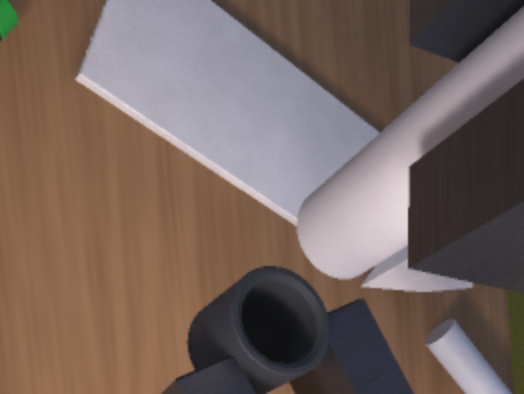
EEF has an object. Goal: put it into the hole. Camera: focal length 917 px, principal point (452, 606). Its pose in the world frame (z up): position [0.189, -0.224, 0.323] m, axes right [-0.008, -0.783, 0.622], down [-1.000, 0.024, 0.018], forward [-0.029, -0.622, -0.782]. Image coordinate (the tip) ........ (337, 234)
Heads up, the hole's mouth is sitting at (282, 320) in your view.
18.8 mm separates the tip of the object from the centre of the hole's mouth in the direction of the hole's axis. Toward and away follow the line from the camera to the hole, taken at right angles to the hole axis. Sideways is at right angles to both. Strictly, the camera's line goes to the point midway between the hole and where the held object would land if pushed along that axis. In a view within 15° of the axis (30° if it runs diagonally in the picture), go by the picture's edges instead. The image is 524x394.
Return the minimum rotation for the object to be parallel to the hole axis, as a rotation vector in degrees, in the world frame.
[4, 3, 0]
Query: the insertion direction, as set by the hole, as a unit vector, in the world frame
[-0.05, -0.04, -1.00]
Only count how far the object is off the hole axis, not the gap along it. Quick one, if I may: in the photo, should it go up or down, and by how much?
Down, 7.1 mm
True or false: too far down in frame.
False
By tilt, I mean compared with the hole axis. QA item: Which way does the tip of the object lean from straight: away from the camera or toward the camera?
The tip leans 5.4° away from the camera.
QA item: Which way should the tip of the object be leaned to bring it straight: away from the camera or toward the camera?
The tip should be leaned 5.4° toward the camera.
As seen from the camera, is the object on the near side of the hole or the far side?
far
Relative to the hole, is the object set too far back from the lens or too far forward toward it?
Too far back from the lens, 8.6 mm.
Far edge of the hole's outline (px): (310, 300)
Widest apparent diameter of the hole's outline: 88 px
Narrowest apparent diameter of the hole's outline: 70 px
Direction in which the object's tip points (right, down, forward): [-0.53, -0.03, 0.85]
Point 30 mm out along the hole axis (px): (360, 270)
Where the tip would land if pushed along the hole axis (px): (291, 268)
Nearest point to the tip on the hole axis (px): (328, 291)
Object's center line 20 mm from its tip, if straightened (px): (396, 190)
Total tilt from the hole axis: 5.4°
